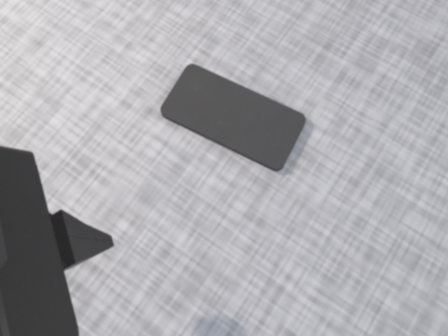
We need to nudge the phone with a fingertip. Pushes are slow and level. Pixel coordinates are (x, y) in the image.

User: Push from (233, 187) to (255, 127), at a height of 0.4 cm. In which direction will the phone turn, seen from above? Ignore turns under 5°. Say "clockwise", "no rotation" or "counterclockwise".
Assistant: counterclockwise
